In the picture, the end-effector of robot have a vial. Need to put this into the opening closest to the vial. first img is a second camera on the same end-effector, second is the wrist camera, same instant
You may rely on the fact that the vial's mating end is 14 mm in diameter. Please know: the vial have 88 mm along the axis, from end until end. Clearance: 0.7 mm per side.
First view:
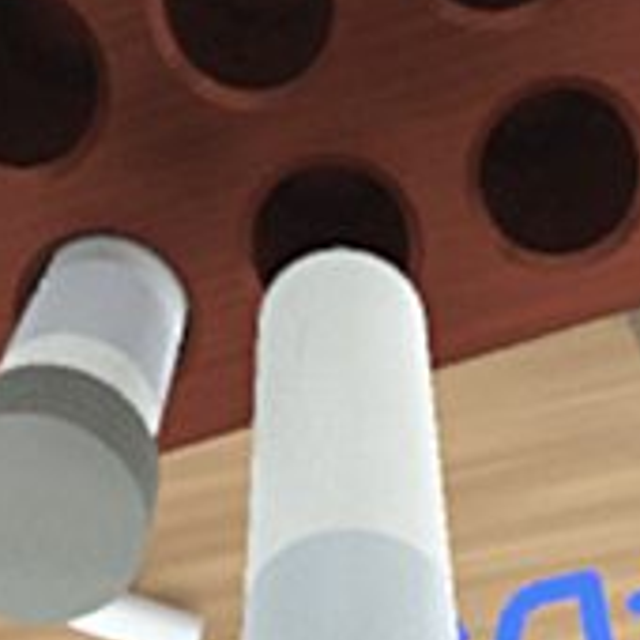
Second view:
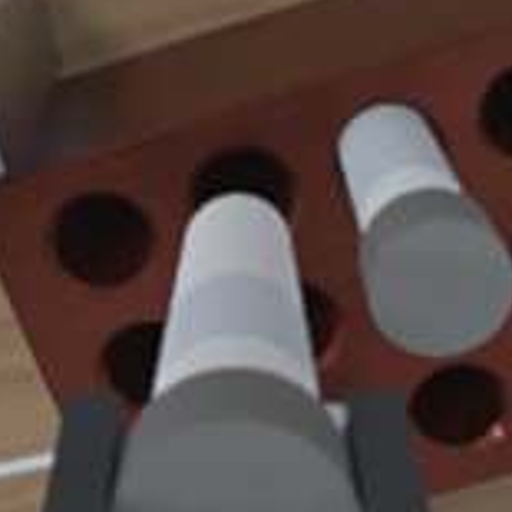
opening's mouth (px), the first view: [330, 250]
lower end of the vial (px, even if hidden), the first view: [341, 323]
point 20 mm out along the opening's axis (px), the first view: [329, 313]
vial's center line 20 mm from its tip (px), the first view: [344, 441]
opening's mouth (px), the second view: [244, 201]
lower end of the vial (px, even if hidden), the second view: [238, 245]
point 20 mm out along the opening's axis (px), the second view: [245, 250]
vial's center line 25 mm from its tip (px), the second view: [237, 293]
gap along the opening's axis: 20.1 mm
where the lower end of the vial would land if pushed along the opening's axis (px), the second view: [237, 195]
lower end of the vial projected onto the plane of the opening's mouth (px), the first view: [341, 260]
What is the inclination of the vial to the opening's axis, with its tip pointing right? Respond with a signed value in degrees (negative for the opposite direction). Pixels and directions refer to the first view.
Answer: -1
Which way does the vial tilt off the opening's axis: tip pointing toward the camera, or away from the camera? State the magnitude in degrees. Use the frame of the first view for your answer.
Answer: 9 deg toward
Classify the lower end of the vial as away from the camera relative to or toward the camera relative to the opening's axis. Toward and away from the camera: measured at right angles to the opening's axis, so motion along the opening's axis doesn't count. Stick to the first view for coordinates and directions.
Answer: away
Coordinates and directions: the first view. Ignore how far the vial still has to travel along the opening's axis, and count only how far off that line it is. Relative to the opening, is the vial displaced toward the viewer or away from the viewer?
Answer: Away from the viewer
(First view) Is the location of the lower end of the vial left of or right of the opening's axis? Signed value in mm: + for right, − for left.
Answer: 1.1
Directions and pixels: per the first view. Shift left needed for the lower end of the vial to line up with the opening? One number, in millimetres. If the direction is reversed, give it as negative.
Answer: 1.1
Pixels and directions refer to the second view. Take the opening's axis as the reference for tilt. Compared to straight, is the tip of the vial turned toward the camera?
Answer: No
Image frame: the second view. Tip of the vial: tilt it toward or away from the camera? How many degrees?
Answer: Toward, 9°
